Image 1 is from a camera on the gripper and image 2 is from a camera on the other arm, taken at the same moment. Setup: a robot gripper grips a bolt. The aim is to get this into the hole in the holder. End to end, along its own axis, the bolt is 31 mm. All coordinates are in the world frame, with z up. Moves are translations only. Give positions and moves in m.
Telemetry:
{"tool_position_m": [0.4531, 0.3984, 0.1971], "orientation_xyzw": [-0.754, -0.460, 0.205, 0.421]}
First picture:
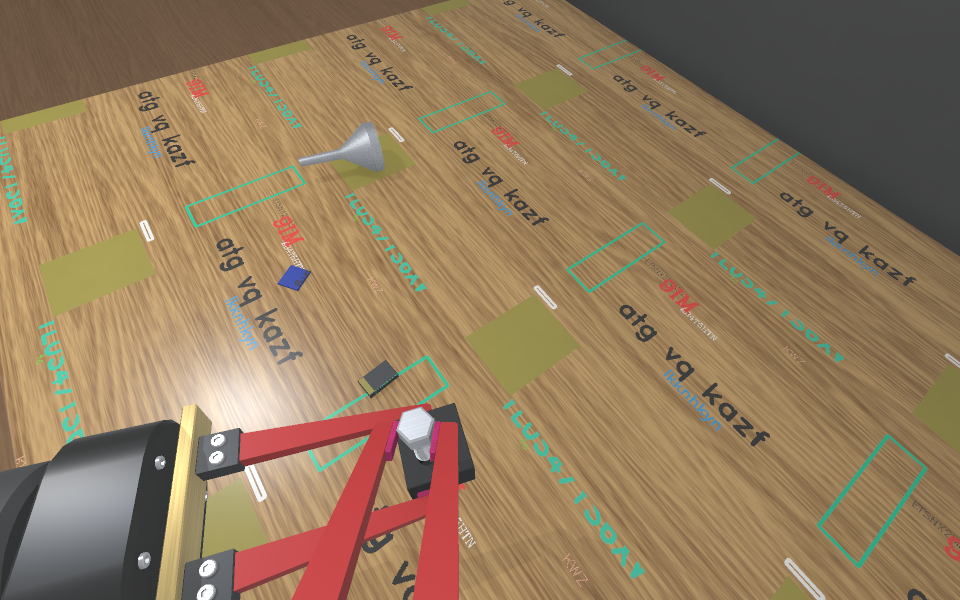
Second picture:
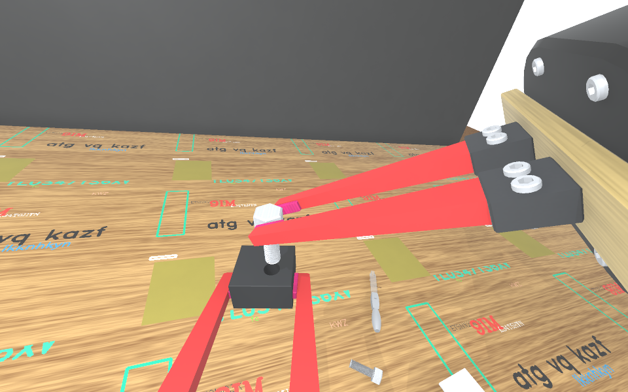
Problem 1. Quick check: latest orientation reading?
[-0.754, -0.460, 0.205, 0.421]
